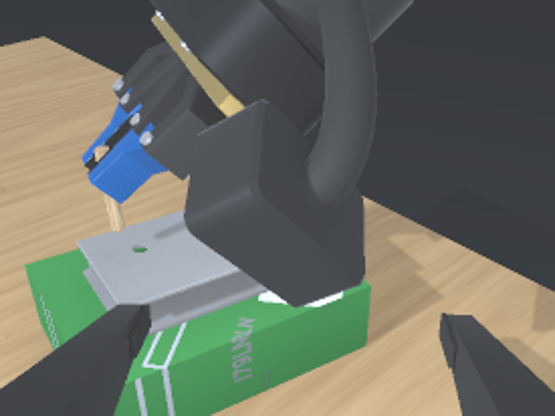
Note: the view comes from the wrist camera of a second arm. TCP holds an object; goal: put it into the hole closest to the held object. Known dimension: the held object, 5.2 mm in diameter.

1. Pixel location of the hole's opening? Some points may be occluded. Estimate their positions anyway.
(140, 248)
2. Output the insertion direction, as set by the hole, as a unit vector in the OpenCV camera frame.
[-0.02, 0.80, 0.60]
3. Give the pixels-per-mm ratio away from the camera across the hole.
1.4
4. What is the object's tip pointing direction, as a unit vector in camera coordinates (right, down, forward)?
[0.01, 0.79, 0.61]
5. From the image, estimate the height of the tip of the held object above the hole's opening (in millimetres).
9.7
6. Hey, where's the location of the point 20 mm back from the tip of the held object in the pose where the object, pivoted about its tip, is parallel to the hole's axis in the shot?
(111, 185)
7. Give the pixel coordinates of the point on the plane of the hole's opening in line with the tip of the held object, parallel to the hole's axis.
(123, 251)
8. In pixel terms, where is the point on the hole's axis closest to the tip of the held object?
(136, 227)
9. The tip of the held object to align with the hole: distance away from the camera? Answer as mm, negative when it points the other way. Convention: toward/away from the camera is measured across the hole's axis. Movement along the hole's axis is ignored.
0.7
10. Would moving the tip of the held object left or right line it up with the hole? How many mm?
6.6 mm right
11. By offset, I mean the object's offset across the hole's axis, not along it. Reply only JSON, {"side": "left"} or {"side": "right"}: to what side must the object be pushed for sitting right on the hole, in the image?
{"side": "right"}
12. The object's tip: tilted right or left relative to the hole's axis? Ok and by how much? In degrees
2 degrees right
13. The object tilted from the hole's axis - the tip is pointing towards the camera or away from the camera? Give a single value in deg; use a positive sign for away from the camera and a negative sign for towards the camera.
0
